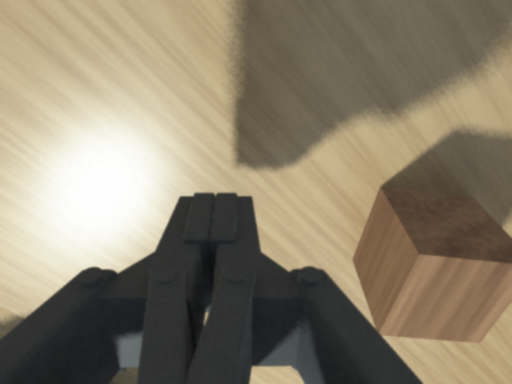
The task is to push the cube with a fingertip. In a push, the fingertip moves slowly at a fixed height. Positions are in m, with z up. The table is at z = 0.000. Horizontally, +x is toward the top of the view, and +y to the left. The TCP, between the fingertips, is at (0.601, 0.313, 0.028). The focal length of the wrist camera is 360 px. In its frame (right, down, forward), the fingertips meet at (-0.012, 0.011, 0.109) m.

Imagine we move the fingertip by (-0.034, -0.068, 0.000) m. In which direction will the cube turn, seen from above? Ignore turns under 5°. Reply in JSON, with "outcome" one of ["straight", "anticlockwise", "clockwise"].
{"outcome": "anticlockwise"}
